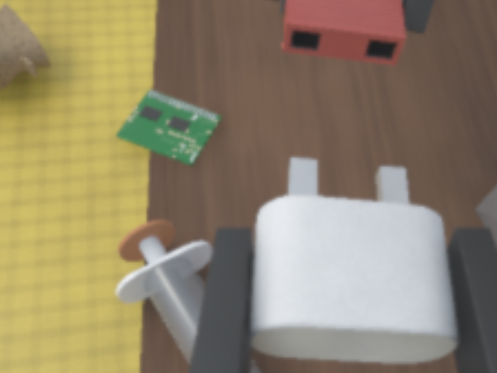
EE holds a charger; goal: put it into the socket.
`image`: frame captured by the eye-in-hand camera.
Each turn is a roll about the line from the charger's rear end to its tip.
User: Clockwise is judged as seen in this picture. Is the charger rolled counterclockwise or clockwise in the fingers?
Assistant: clockwise
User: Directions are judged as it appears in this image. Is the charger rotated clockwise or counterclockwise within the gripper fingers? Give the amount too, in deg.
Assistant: clockwise, 7°
